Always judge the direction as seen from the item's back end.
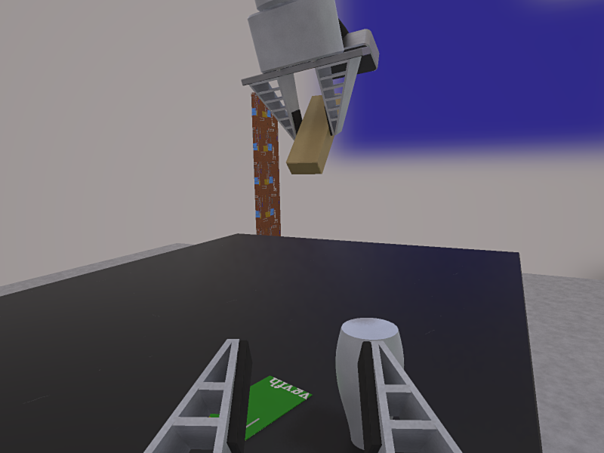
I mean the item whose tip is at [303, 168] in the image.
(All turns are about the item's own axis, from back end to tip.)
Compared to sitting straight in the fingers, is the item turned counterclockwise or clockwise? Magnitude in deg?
Counterclockwise, 6°
